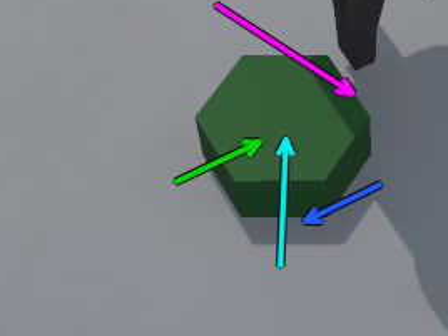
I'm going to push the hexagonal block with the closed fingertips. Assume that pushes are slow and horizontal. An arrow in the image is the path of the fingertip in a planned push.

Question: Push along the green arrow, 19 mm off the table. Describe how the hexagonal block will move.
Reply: It slides along with almost no turn.
